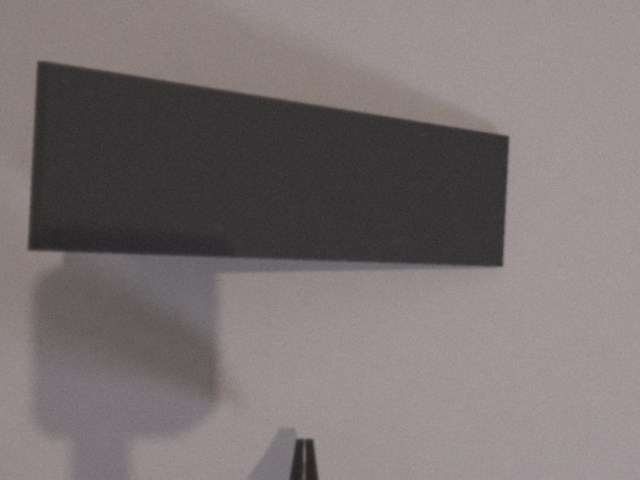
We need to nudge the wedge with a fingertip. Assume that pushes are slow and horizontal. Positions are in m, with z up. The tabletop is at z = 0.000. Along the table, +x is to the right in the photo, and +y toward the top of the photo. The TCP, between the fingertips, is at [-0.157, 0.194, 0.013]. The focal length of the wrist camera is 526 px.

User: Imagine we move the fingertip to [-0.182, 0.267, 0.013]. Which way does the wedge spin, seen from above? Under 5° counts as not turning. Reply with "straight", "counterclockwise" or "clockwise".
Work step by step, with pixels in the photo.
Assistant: The push goes from [304, 453] to [203, 162].
In the photo, it goes mostly up.
The center of mass is at [249, 183].
The push's line passes left of the center of mass.
Pushing up, left of the center of mass, turns it clockwise.
Answer: clockwise
